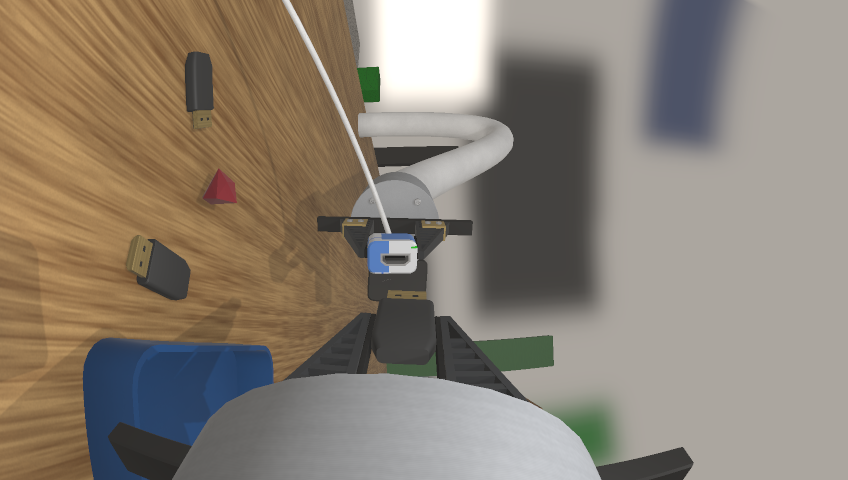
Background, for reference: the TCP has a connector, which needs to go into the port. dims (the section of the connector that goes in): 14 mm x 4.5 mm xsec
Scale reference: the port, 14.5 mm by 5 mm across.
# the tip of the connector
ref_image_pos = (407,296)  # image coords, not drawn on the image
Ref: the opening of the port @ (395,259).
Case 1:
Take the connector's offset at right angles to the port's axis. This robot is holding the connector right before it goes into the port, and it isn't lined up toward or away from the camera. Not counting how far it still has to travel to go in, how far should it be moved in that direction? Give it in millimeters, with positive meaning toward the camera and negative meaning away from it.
-9.7 mm

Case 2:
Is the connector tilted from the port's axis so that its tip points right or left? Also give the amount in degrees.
right, 8°

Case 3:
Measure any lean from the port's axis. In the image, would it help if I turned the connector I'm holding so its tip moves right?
No
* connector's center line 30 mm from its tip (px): (403,339)
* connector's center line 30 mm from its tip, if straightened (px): (417,338)
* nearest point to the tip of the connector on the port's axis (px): (407,319)
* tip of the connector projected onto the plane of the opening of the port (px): (394,242)
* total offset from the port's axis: 9.8 mm
